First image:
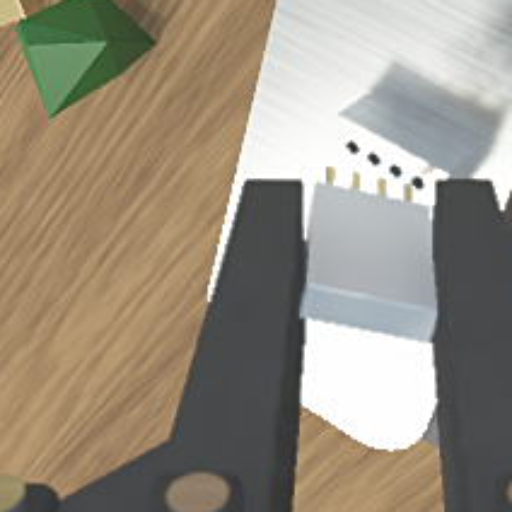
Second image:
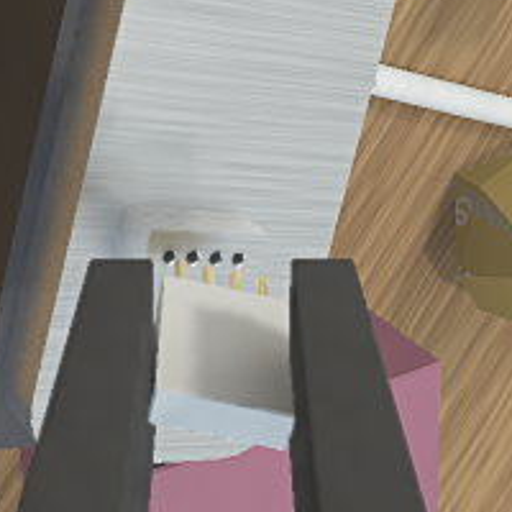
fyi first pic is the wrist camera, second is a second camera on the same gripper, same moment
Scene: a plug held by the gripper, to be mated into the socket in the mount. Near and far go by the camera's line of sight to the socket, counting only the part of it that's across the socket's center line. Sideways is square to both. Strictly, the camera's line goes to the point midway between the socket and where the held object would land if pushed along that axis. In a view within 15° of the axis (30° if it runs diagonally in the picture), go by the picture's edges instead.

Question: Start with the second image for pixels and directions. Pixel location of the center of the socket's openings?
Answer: (204, 258)
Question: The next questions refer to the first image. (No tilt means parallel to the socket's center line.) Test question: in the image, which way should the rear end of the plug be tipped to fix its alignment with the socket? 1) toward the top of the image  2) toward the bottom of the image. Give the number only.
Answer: 1
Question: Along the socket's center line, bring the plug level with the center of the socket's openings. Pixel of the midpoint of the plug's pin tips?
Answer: (384, 165)
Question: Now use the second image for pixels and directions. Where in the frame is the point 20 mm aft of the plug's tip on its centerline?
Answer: (221, 355)
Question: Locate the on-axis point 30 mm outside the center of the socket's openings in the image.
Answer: (336, 365)
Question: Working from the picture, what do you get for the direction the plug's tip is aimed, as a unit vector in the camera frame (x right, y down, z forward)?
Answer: [0.00, -0.31, 0.95]
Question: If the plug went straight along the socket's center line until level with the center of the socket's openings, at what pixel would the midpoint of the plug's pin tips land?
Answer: (204, 258)
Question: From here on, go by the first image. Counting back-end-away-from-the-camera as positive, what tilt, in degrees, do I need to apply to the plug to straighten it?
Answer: 21.8 degrees
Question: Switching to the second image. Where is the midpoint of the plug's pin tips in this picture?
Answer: (221, 272)
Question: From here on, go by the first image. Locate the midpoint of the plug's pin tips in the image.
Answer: (368, 178)
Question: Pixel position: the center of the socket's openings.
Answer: (384, 165)
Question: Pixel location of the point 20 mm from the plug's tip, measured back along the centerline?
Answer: (368, 256)
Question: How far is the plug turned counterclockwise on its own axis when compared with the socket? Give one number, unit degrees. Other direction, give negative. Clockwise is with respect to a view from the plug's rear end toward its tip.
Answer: +2.3
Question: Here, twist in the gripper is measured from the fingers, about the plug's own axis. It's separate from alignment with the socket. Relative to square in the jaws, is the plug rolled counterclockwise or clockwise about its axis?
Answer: Clockwise
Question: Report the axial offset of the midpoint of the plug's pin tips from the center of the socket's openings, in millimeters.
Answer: 4.4
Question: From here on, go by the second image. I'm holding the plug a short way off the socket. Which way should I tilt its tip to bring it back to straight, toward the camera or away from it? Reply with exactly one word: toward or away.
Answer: toward
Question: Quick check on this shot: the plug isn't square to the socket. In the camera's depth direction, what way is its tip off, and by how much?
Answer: Away from the camera, 21.3°
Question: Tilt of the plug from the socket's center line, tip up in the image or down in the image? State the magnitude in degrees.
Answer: 21.2° up
